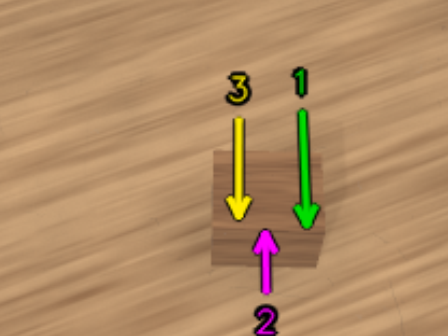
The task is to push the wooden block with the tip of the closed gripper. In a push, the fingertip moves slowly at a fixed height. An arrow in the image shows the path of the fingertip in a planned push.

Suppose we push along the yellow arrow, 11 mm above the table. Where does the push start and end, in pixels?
From (238, 120) to (238, 216)

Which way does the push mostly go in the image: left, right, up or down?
down

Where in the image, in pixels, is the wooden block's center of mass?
(265, 209)

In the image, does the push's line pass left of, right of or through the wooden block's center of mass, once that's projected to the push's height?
Left of it

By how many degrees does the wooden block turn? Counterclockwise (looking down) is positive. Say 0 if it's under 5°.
35
